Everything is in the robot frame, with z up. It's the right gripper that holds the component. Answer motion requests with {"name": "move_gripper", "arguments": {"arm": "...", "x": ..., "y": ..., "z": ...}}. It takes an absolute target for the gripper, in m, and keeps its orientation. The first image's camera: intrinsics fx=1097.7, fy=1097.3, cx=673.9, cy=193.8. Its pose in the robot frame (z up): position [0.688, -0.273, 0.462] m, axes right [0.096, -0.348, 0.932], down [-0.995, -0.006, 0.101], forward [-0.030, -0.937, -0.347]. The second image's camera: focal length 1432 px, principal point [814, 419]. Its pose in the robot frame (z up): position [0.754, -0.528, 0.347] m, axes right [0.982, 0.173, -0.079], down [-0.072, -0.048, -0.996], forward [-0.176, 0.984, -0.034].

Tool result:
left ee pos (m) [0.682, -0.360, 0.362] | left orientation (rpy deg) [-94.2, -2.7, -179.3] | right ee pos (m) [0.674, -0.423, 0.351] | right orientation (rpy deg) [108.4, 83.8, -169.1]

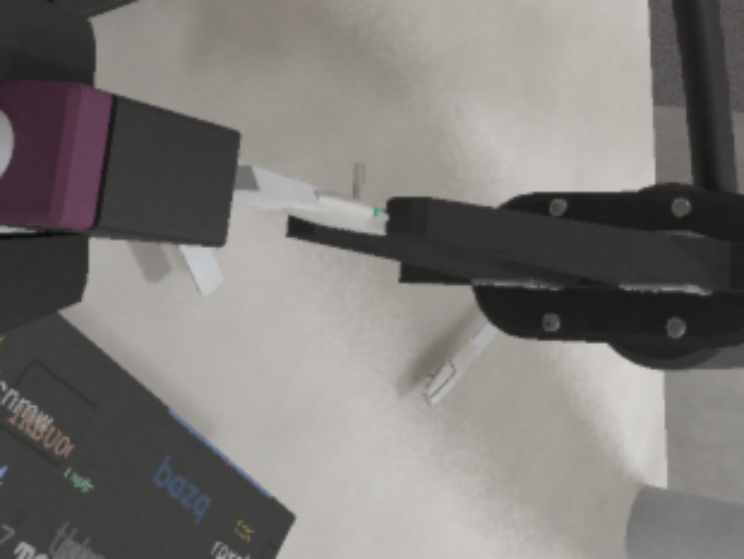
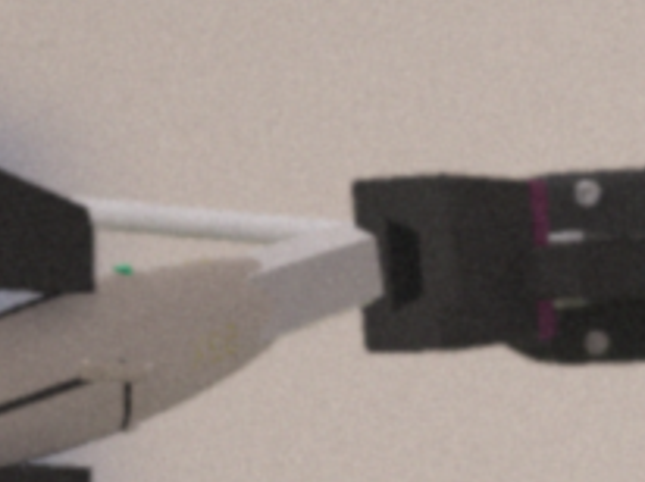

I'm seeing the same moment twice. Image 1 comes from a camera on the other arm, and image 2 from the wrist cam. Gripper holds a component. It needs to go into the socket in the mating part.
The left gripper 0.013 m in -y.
{"name": "move_gripper", "arguments": {"arm": "left", "x": 0.682, "y": -0.373, "z": 0.362}}
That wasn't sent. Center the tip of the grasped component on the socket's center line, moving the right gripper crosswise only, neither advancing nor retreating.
{"name": "move_gripper", "arguments": {"arm": "right", "x": 0.671, "y": -0.423, "z": 0.351}}
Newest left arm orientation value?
[-94.2, -2.7, -179.3]
